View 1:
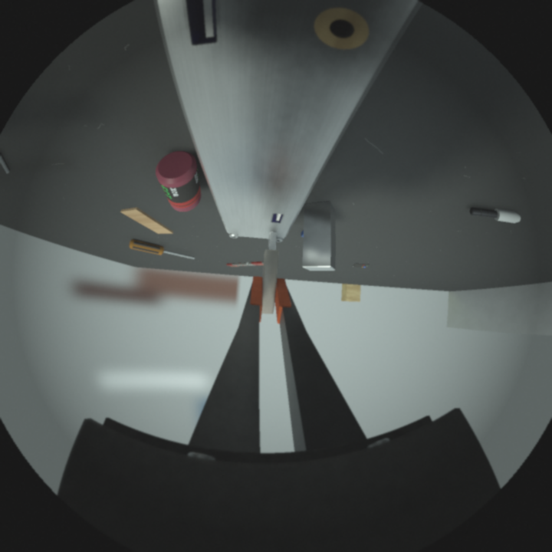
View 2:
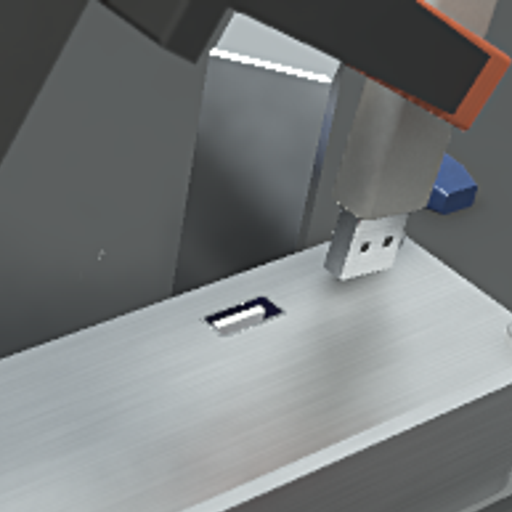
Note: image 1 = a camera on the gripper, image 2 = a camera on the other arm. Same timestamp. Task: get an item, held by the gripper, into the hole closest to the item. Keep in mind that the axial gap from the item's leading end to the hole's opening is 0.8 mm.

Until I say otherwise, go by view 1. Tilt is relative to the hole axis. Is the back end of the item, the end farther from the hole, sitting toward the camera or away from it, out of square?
Away from it
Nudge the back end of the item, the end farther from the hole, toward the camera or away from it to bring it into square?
Toward the camera
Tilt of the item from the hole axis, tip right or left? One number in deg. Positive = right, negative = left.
0
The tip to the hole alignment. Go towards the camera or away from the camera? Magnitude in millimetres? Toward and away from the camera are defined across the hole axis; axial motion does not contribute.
towards, 24.4 mm
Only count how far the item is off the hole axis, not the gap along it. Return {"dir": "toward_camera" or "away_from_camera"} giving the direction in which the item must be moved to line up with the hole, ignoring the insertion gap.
{"dir": "toward_camera"}
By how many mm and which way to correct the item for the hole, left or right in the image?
1.7 mm right
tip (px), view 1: [272, 233]
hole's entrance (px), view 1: [276, 218]
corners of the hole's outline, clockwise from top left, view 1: [273, 213], [283, 214], [280, 223], [271, 222]
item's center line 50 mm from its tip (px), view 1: [267, 308]
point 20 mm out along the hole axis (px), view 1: [274, 253]
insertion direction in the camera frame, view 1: [0.07, -0.99, 0.11]
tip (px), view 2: [357, 268]
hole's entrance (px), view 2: [243, 315]
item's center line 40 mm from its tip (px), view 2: [433, 33]
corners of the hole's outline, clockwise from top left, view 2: [202, 318], [263, 295], [284, 312], [223, 335]
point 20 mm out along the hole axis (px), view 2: [265, 204]
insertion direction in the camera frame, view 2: [-0.11, 0.70, 0.71]
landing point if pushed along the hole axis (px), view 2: [356, 272]
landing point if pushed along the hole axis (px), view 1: [273, 232]
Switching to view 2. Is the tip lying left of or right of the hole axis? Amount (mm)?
right, 16.0 mm
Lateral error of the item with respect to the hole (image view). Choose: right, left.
Right
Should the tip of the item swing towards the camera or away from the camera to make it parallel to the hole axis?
away
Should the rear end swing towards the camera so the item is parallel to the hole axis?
yes
